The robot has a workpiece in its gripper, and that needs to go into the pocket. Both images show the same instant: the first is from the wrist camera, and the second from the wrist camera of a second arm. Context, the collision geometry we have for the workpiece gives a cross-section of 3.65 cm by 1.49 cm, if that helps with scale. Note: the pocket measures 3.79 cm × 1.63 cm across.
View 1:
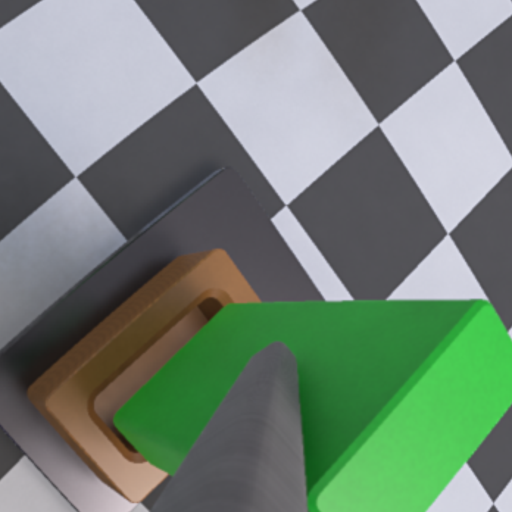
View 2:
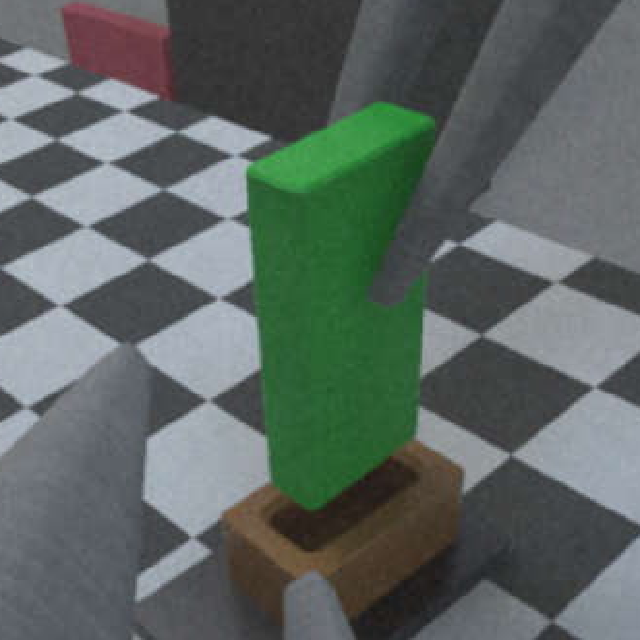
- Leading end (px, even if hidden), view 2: (344, 459)
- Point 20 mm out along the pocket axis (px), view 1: (213, 381)
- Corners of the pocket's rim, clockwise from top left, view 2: (262, 514), (374, 439), (423, 470), (310, 551)
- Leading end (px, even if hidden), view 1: (192, 383)
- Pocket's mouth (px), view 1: (177, 374)
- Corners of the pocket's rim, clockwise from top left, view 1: (90, 404), (216, 291), (256, 347), (138, 459)
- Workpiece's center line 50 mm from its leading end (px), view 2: (343, 272)

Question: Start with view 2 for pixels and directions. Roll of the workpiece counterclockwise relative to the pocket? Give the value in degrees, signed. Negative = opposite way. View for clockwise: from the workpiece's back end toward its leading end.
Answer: 2

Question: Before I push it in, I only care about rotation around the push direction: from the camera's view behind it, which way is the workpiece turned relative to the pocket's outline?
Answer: Counterclockwise
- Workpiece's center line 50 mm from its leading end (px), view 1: (319, 409)
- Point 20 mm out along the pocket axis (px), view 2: (343, 428)
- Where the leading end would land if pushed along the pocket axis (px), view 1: (176, 379)
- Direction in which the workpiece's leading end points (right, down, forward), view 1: [-0.52, -0.09, 0.85]

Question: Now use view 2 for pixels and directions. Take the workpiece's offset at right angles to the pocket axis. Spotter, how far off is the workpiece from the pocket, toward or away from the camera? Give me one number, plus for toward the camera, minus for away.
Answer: -1.2 mm
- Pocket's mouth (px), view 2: (344, 492)
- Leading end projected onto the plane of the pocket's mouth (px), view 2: (344, 488)

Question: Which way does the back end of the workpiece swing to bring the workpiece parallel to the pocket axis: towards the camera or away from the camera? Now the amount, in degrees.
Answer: 0 deg
